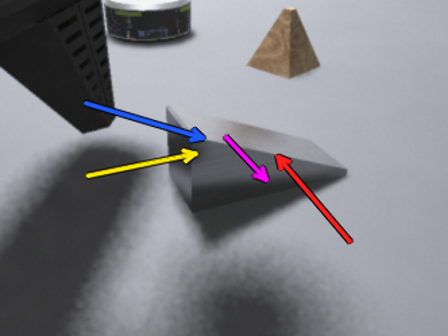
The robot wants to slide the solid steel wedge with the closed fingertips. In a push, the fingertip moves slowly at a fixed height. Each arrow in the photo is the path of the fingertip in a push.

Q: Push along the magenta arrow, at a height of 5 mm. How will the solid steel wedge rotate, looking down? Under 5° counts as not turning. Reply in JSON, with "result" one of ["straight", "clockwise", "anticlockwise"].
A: {"result": "clockwise"}
